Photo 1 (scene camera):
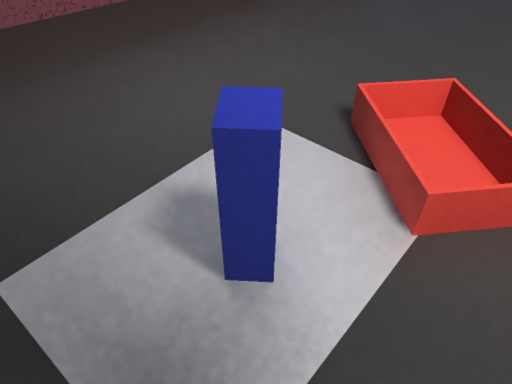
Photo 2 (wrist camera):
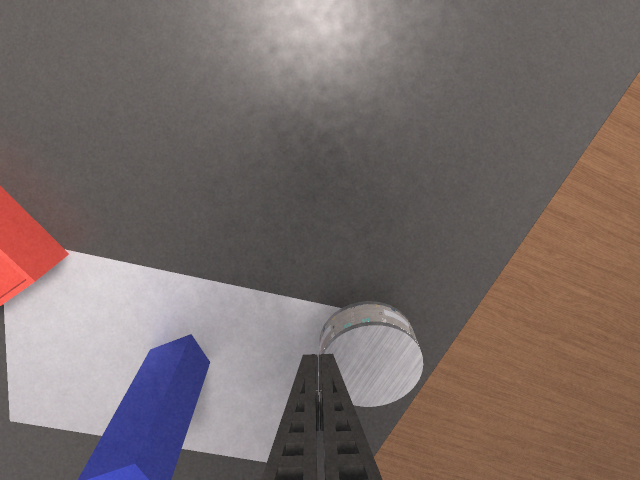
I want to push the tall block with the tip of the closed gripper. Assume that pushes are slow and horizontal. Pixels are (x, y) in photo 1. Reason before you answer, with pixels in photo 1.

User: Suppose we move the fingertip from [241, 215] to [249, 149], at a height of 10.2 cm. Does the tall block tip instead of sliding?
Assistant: Center of mass: [250, 194]
The push is 10.2 cm up, and the edge of the base is 2.1 cm past the center of mass.
Tipping takes table friction over about 0.2, and most tables have more.
Answer: Yes.
